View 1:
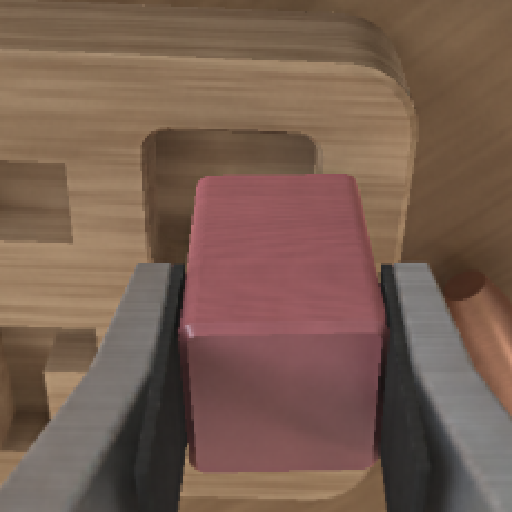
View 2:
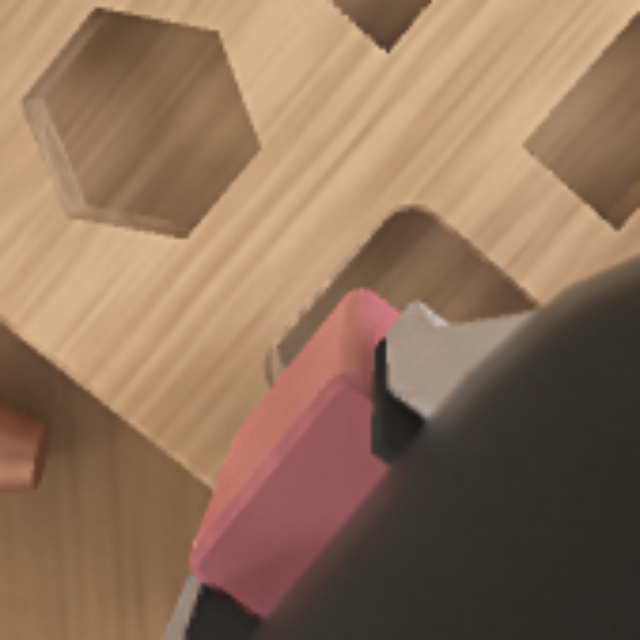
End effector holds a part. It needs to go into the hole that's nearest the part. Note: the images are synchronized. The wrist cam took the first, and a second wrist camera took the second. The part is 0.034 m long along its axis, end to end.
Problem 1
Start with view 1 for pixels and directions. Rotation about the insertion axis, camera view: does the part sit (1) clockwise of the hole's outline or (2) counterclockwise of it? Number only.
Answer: 2
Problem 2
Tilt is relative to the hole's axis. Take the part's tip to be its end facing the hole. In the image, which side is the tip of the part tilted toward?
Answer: Left
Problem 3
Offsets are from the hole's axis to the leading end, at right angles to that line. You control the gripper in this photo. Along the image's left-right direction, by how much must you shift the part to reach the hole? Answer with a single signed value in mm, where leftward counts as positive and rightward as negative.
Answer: +6.8 mm
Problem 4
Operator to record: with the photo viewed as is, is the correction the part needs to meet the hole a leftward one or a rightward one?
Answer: Leftward
